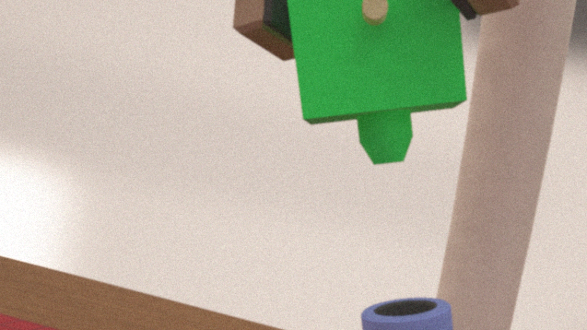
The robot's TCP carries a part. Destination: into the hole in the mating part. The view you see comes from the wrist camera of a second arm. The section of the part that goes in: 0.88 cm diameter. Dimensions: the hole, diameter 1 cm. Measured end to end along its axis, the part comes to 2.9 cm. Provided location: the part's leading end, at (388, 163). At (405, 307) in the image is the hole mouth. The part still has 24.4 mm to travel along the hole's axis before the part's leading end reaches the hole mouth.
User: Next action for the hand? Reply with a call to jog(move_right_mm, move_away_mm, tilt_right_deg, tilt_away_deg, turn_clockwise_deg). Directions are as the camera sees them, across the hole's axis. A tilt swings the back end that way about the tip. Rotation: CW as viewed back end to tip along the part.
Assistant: jog(0.2, 0.4, 0, 0, 0)
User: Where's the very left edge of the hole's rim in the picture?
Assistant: (376, 310)
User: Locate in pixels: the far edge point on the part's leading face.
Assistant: (388, 163)
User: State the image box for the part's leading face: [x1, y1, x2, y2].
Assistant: [373, 161, 403, 165]
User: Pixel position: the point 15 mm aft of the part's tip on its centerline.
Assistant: (378, 68)
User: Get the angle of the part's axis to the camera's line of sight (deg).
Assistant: 89.7°
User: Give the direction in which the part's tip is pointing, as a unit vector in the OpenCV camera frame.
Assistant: [0.11, 0.98, 0.17]
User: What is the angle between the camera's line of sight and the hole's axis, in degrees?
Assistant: 76.2°
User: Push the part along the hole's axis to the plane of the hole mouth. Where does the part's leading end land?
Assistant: (404, 308)
